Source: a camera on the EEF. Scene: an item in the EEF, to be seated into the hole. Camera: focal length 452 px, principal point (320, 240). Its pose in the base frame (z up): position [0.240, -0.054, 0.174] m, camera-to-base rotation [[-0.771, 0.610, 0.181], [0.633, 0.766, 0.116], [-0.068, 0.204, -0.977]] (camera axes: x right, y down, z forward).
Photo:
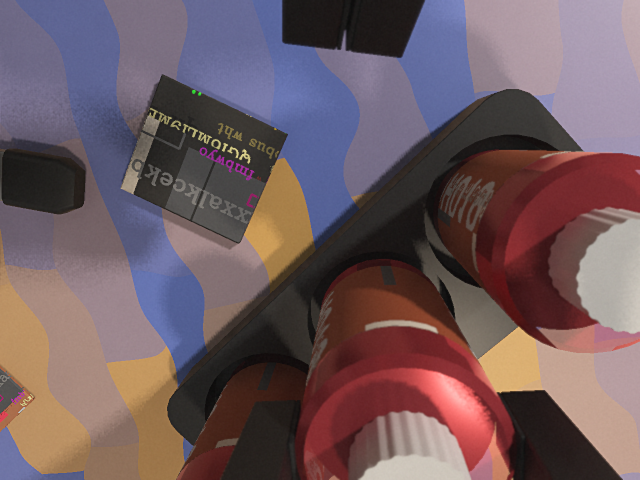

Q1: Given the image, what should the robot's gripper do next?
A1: It's lined up and straight, so slide it straight in.
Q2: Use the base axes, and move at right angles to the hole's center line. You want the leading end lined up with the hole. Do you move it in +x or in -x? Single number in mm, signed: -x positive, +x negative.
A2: -2.2
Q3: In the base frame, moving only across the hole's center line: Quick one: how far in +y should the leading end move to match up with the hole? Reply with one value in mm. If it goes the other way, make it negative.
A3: +2.6
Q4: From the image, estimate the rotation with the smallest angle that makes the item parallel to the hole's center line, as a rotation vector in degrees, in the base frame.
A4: [0, 0, 0]
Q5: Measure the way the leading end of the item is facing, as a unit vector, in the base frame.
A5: [-0.01, 0.00, -1.00]
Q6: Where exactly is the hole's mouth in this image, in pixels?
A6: (380, 322)
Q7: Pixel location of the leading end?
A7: (381, 316)
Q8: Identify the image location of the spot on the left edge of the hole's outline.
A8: (308, 333)
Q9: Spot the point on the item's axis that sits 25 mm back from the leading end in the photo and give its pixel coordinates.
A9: (386, 348)
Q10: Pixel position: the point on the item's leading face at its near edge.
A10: (372, 263)
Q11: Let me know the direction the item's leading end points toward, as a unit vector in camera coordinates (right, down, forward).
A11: [0.07, -0.21, 0.98]
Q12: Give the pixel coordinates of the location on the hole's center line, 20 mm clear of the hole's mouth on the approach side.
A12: (384, 347)
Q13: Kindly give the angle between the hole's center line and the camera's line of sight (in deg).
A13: 22
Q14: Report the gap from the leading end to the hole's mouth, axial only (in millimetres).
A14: 2.6
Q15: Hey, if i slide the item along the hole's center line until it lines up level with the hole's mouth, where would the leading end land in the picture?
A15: (381, 313)
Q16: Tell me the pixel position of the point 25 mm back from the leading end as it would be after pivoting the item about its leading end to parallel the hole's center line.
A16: (386, 347)
